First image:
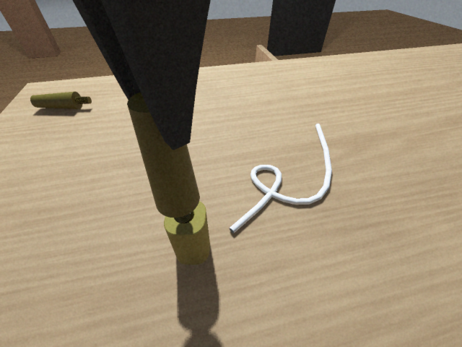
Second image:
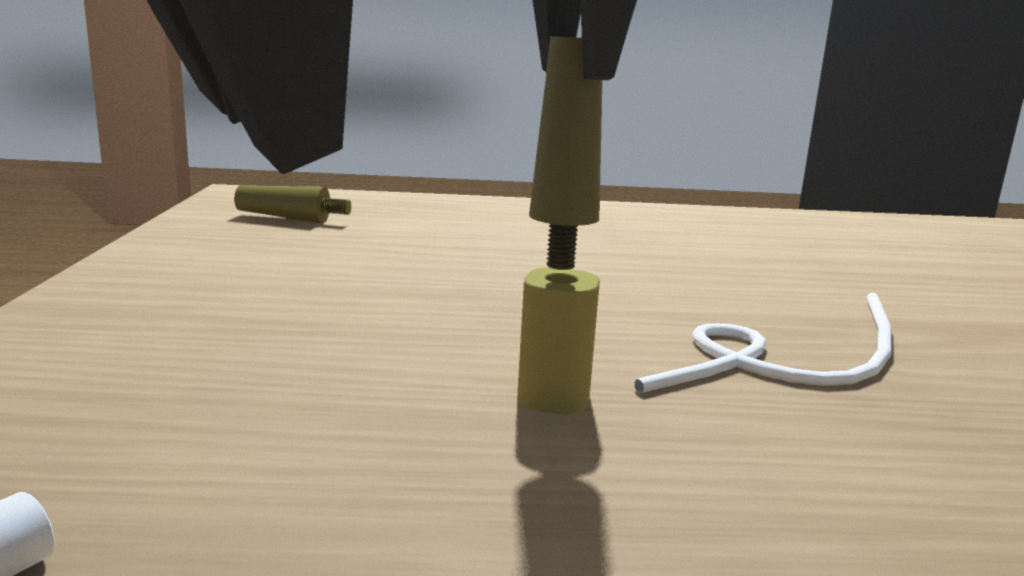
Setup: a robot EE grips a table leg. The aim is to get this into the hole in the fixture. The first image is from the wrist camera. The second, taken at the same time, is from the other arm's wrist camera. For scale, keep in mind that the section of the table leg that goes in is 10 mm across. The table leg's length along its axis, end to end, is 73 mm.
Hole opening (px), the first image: (185, 215)
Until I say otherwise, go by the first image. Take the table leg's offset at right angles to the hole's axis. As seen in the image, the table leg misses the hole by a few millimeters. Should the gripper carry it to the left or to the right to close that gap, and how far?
To the right, 2 mm
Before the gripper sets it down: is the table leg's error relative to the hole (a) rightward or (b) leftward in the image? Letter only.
b
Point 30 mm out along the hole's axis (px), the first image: (177, 183)
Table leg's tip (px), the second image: (560, 266)
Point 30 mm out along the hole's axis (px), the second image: (568, 191)
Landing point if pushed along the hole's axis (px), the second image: (559, 281)
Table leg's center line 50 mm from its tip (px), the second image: (571, 114)
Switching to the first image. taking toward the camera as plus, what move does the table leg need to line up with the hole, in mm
-4 mm
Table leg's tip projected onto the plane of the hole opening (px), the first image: (183, 221)
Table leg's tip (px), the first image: (182, 216)
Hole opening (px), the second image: (561, 278)
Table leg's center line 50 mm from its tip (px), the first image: (165, 151)
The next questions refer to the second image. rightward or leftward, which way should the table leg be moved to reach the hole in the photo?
rightward
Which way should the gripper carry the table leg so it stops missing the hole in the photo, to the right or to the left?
It should carry it to the right.
